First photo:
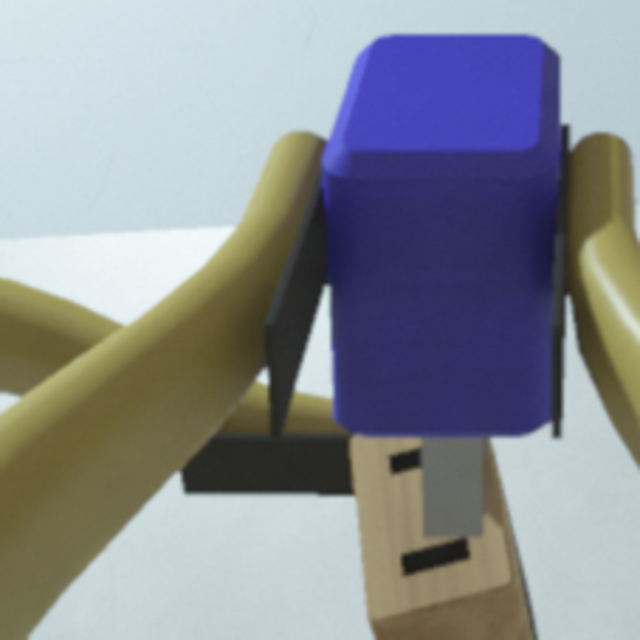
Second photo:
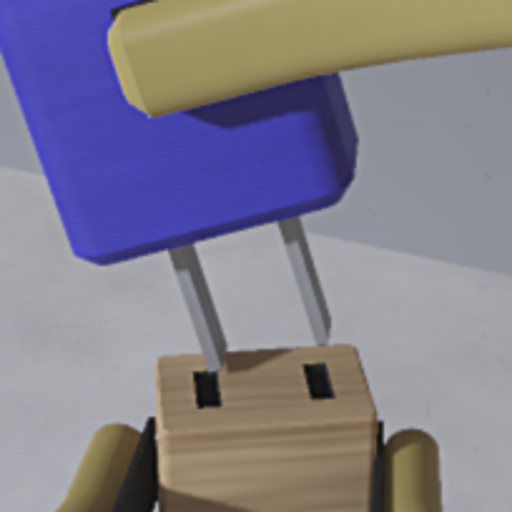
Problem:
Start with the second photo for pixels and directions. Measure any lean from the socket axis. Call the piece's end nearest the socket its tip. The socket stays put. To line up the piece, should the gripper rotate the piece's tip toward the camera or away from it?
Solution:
Rotate the tip 9° away from the camera.

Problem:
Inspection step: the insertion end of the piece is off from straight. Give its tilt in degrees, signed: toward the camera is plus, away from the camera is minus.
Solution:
9°

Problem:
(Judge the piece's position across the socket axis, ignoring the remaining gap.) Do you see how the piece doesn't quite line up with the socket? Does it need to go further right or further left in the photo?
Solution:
It needs to go further left.

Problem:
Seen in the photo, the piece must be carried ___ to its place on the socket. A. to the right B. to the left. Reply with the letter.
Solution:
B

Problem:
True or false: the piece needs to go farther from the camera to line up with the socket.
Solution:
False

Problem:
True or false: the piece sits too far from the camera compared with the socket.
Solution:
True

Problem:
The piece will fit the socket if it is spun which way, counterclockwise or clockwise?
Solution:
counterclockwise

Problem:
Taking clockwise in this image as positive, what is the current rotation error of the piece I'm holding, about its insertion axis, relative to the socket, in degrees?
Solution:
+11°

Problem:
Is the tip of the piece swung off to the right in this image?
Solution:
Yes.

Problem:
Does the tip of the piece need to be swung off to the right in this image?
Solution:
No.

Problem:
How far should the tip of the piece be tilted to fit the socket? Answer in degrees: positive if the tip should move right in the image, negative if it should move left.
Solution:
-17°
